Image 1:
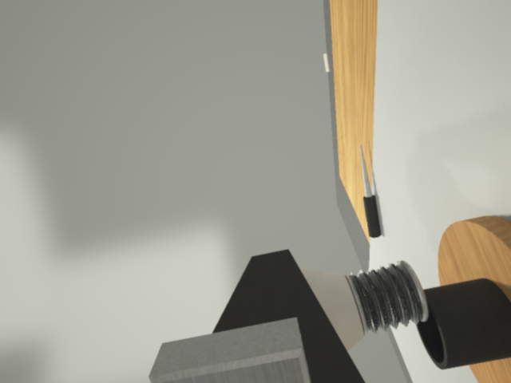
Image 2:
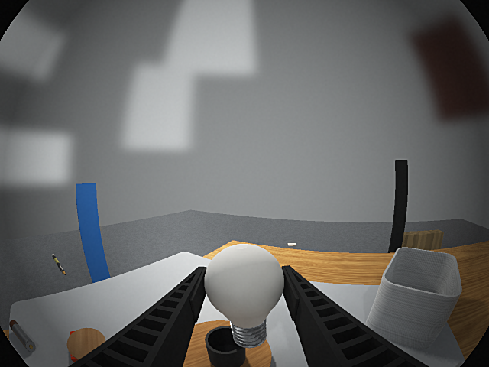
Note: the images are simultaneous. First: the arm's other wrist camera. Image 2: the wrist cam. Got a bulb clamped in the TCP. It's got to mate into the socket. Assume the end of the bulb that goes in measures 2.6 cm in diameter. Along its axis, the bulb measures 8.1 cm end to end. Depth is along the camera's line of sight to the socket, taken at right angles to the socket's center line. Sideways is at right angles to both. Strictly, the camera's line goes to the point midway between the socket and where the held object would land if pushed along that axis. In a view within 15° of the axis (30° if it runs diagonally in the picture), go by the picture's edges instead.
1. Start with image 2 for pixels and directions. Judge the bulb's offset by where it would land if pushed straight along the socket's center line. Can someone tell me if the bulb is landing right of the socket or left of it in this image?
It's landing right of it.
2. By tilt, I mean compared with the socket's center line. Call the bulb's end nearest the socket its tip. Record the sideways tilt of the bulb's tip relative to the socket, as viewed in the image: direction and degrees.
Right, 4°
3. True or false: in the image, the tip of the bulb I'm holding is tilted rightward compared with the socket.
True
